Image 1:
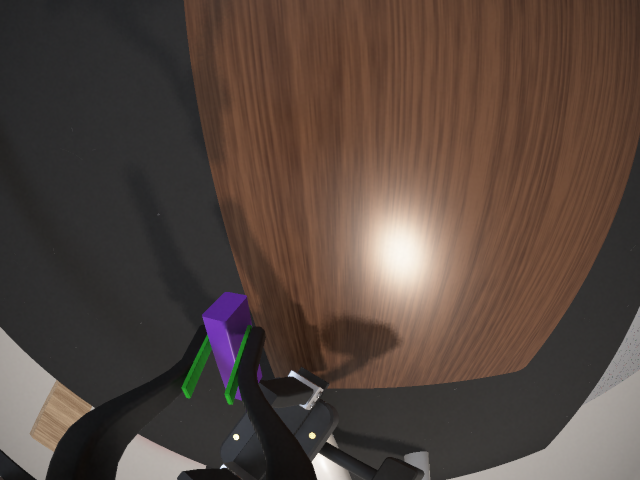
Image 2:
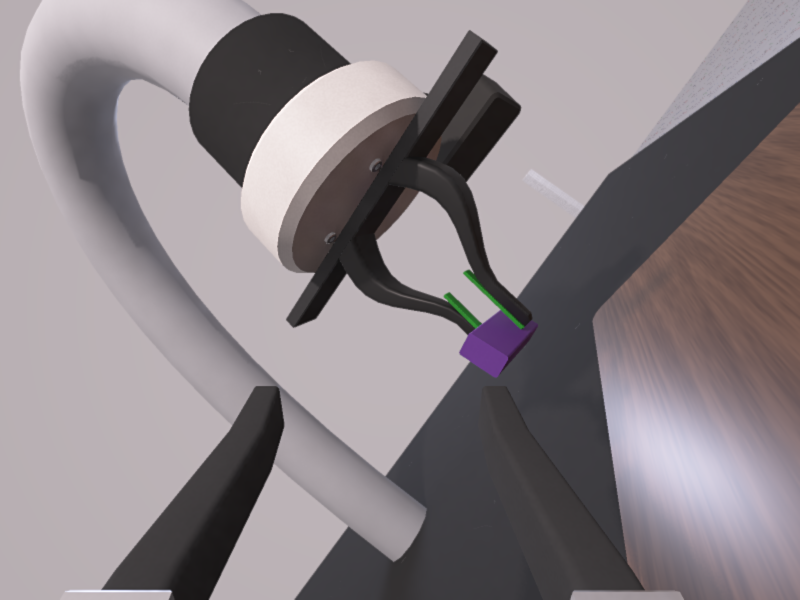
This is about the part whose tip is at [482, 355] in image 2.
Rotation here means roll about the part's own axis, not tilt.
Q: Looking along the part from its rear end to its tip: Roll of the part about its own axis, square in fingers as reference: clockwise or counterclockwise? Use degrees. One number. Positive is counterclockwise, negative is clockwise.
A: -14
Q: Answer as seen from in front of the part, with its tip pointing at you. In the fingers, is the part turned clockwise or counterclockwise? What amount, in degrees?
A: Counterclockwise, 14°
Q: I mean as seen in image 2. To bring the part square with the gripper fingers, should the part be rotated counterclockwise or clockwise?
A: Clockwise
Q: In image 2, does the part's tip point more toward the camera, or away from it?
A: Toward
